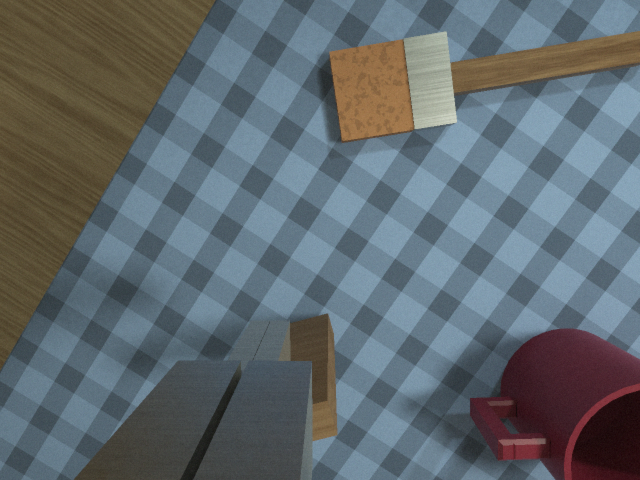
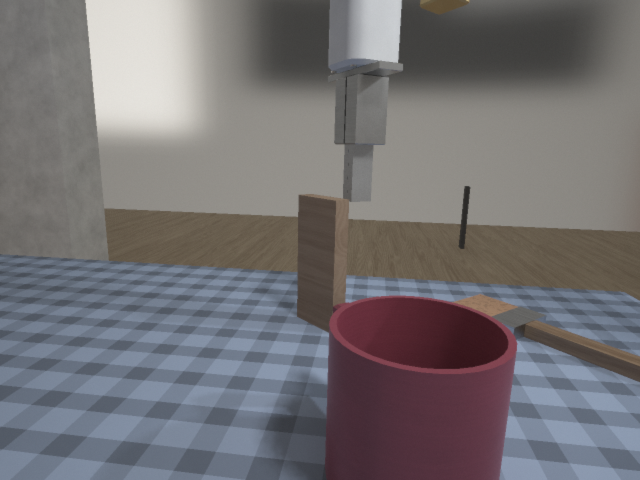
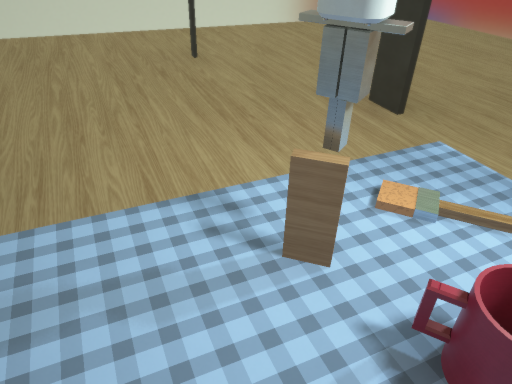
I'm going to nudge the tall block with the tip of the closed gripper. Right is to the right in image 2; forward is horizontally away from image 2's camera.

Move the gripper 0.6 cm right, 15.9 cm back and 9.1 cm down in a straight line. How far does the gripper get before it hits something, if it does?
About 3.3 cm
